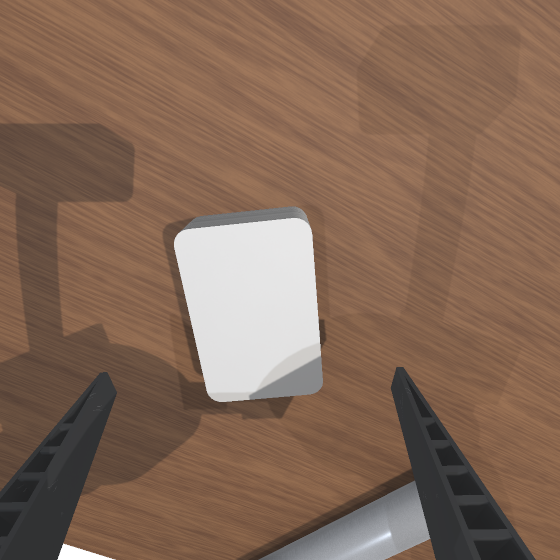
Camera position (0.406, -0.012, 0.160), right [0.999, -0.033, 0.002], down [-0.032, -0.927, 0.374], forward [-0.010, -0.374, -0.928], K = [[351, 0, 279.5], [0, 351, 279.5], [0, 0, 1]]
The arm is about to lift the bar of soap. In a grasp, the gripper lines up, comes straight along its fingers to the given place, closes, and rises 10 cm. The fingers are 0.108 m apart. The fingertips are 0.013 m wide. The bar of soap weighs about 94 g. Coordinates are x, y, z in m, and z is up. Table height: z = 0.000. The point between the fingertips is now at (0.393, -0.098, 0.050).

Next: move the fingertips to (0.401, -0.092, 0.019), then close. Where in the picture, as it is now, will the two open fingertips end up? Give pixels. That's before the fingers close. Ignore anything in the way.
(155, 329) and (391, 324)

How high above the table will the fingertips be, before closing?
0.019 m

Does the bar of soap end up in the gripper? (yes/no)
yes

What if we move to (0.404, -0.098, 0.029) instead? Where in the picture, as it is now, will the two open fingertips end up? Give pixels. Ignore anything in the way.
(158, 351) and (404, 347)

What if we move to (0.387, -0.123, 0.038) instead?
(121, 411) and (366, 407)

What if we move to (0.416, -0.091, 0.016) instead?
(189, 322) and (421, 318)

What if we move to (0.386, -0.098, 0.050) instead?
(94, 383) and (374, 378)

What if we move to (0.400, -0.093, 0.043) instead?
(135, 360) and (406, 355)

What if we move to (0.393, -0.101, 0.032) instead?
(131, 362) and (380, 358)
